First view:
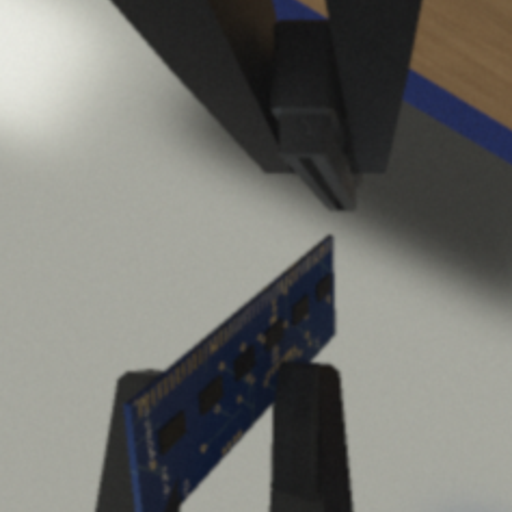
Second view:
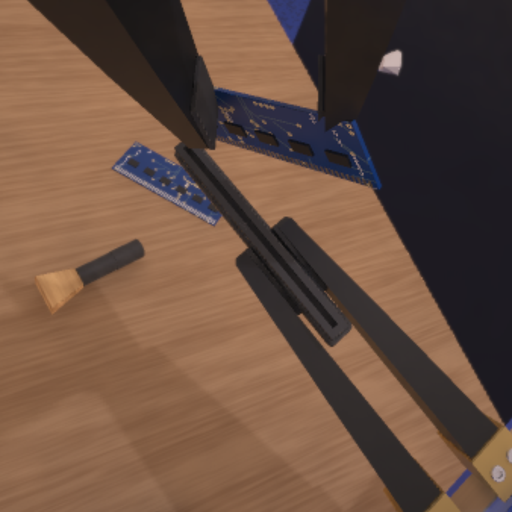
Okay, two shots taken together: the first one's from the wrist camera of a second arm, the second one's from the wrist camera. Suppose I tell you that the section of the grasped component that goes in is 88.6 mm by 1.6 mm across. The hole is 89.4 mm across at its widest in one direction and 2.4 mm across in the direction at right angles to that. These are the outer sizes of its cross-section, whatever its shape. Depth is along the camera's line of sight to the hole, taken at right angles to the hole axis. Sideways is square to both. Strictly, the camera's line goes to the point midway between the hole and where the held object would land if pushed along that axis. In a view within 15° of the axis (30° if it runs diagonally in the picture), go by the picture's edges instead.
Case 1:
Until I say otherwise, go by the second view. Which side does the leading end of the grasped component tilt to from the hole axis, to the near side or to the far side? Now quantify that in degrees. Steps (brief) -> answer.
Leading end at x=269, y=154
30 mm back along its center line: x=235, y=96
If it were straight, that would be at x=261, y=121
The difference has a component of 37.1 px to the far side
At about 2.95 px/mm, that's 37.1 / 2.95 = 12.6 mm
Its tail end leans asin(12.6 / 30) = 25° that way, so its leading end points to the near side
So: 25° to the near side
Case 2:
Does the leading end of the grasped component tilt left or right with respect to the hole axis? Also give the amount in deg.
9° right
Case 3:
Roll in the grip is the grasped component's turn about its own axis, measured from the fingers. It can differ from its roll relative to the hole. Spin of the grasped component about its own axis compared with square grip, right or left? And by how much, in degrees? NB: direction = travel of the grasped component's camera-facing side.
31° left
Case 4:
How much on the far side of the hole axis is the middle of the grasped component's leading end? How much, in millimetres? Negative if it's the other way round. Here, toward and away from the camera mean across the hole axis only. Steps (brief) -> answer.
The second view: leading end at x=269, y=154, hole at x=255, y=230
The first view: leading end at x=249, y=302, hole at x=327, y=190
Let g be the gap along the axis, d the offset away from the second view's camera, and s the offset to the right in the second view
s ≈ 13.7 mm
In the second view it looks 20.9 mm out along the axis: 0.23 g + 0.96 d - 0.13 s = 20.9
In the first view it looks 26.5 mm out along the axis: 0.99 g + 0.12 d - 0.03 s = 26.5
Solving: g = 25.0 mm, d = 17.6 mm
So: +17.6
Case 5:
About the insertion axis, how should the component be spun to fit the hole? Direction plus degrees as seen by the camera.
CW 21°
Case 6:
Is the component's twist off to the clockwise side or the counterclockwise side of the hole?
counterclockwise
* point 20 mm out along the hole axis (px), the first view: x=325, y=279
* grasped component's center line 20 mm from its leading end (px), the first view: x=254, y=377
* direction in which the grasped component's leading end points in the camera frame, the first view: [0.00, -0.96, -0.28]
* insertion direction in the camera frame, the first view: [0.00, -0.98, 0.18]
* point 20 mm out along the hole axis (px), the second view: x=249, y=218
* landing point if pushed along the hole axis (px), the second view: x=274, y=176
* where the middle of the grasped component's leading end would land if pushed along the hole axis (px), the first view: x=253, y=196
